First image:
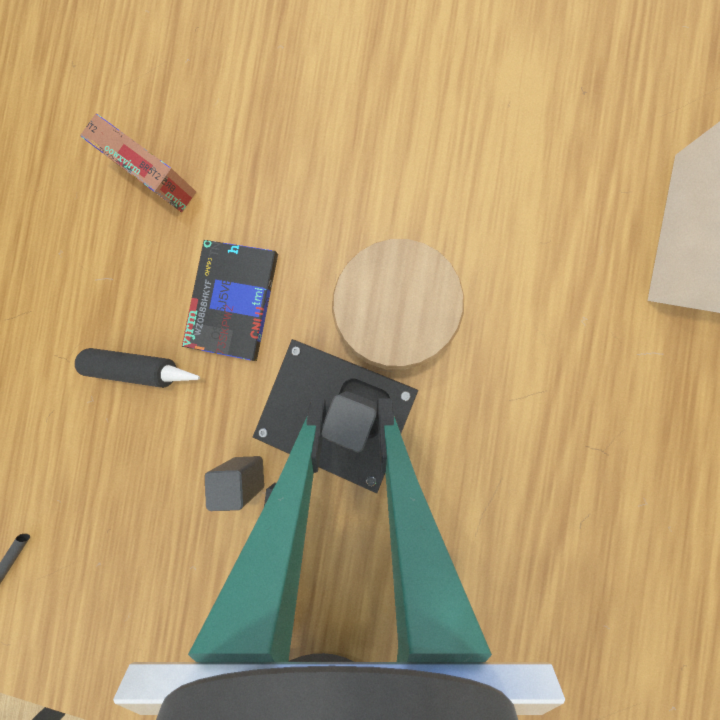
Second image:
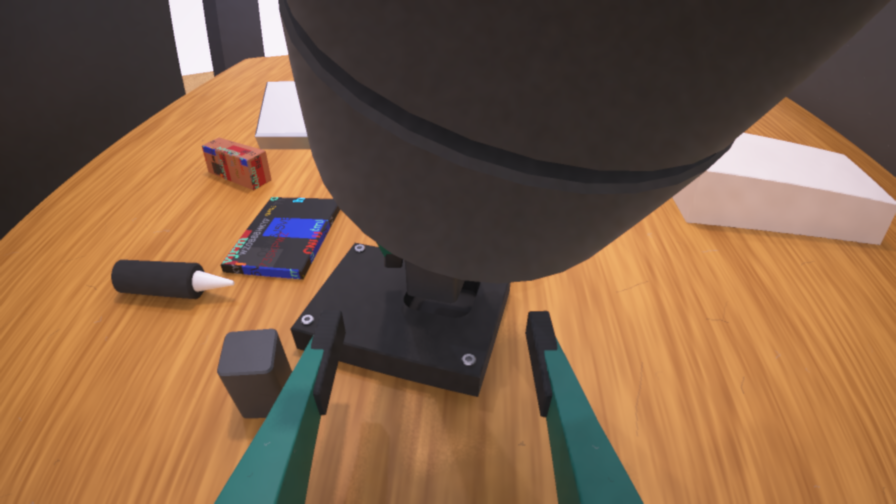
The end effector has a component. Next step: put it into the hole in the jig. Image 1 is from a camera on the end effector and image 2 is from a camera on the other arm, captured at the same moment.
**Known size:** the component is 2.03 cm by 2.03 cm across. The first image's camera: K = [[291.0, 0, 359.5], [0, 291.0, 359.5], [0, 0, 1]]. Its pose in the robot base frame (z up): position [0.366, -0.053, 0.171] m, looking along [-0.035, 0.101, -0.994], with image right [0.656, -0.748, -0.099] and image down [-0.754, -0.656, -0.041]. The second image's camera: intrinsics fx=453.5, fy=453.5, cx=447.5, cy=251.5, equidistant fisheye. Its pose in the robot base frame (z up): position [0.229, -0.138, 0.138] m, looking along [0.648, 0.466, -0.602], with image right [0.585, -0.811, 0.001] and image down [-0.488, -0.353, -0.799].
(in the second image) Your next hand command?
It's lined up and straight, so guide it straight in.
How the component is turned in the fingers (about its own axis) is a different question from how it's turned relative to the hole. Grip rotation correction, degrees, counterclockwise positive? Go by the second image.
+21°
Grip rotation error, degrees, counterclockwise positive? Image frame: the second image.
-21°
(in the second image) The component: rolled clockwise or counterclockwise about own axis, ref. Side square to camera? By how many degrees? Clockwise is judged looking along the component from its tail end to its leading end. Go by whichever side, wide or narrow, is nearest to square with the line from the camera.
Clockwise, 17°
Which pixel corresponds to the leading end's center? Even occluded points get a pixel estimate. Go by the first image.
(355, 414)
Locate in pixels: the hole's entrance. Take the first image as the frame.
(360, 408)
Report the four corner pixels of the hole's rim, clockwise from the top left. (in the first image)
(346, 374), (394, 394), (374, 442), (327, 422)
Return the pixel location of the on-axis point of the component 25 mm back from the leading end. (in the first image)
(348, 423)
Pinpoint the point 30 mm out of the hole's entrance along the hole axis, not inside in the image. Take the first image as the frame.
(353, 416)
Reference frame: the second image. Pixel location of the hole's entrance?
(442, 290)
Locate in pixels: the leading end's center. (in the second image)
(437, 284)
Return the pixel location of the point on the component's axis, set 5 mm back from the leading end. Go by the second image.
(437, 274)
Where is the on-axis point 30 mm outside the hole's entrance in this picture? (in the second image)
(442, 230)
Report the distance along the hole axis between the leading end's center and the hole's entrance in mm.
6 mm
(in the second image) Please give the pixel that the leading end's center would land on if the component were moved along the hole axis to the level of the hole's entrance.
(437, 295)
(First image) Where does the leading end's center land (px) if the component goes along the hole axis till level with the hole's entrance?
(356, 413)
